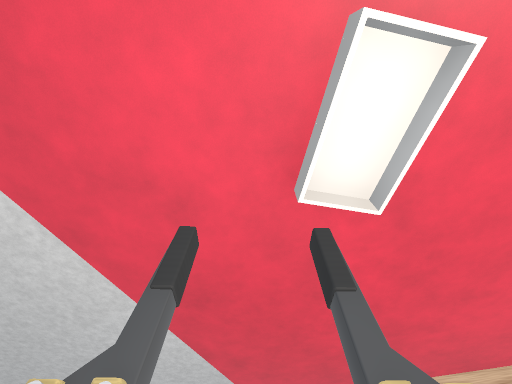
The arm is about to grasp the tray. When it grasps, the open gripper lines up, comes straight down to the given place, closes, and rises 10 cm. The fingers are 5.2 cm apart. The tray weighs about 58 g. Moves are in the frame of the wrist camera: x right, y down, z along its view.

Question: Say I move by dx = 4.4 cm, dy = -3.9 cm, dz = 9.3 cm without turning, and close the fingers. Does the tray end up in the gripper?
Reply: Yes
